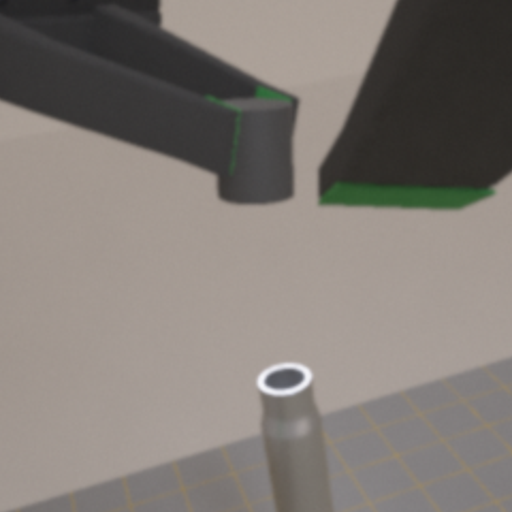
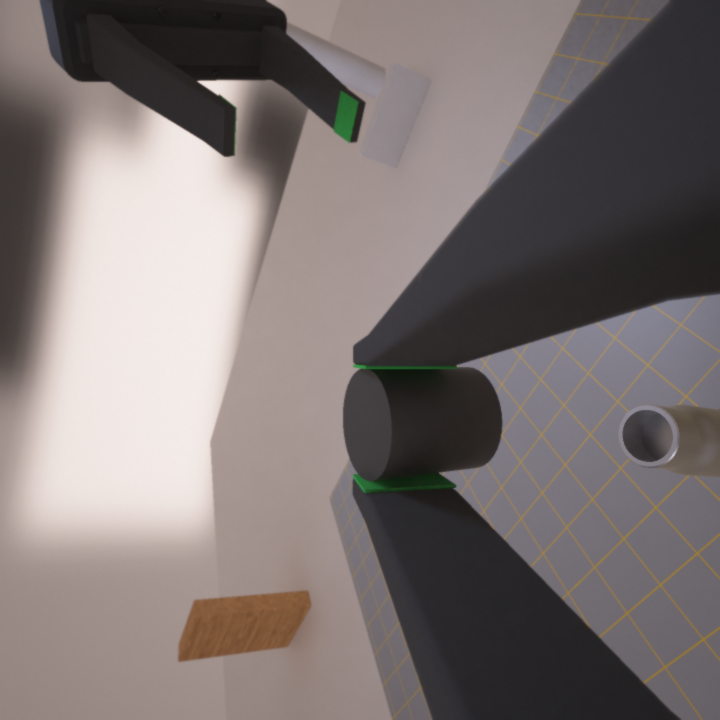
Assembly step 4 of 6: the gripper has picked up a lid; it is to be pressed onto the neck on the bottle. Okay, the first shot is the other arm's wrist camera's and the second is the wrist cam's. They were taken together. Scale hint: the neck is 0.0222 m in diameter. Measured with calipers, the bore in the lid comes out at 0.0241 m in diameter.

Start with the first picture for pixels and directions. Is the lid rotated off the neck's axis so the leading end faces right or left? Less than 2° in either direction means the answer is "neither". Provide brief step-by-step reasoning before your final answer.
Leading end at x=256, y=195
30 mm back along its center line: x=252, y=110
If it were straight, that would be at x=243, y=112
The difference has a component of 8.9 px right
At about 2.91 px/mm, that's 8.9 / 2.91 = 3.1 mm
Its back end leans asin(3.1 / 30) = 6° that way, so its leading end points left
=> Left
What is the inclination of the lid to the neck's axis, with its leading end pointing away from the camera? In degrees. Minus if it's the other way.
-6
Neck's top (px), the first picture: x=284, y=378
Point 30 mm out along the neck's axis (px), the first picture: x=274, y=314
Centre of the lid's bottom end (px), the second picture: x=468, y=416
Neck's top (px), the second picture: x=646, y=435
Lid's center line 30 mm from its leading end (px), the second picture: x=371, y=423
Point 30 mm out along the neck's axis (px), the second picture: x=588, y=429
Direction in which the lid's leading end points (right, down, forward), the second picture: [0.90, 0.00, 0.44]
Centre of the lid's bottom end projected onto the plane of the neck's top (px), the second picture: x=646, y=435
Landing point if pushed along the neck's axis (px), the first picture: x=284, y=378
